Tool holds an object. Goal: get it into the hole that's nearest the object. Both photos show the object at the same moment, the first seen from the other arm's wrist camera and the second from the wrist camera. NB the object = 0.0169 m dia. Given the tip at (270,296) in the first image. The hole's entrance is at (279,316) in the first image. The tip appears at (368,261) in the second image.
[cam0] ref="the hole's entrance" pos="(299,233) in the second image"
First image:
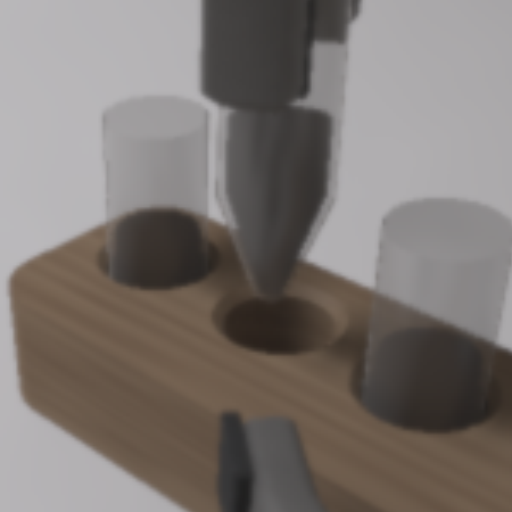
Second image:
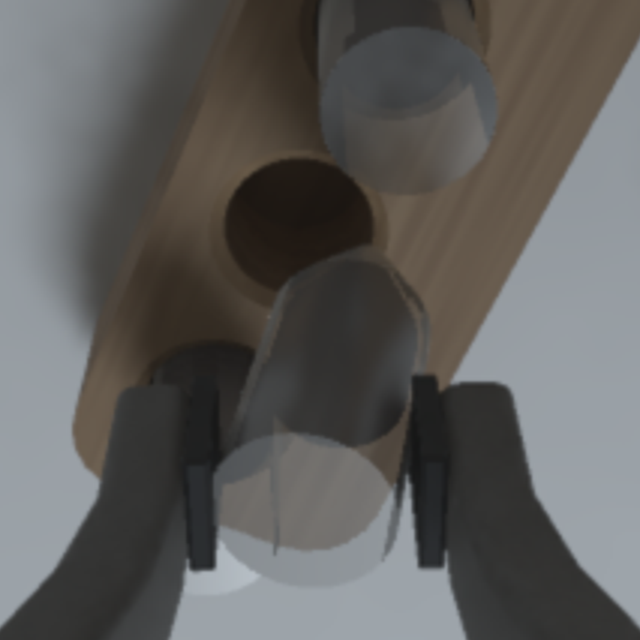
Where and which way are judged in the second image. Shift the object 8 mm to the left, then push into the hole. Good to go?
Not yet. Swing the object's rear end 9.2° to the right, pivoting on its tip. Then make that move, and push it straight in.
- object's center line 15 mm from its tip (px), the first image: (275,197)
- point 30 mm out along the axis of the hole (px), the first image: (289,137)
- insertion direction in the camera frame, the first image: [0.05, 0.80, 0.60]
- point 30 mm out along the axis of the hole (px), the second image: (297,361)
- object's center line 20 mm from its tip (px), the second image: (344,354)
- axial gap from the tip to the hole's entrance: 9 mm
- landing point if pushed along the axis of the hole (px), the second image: (365,229)
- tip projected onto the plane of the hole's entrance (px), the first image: (267,343)
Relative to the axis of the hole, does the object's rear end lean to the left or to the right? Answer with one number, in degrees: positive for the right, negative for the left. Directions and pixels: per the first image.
0.3
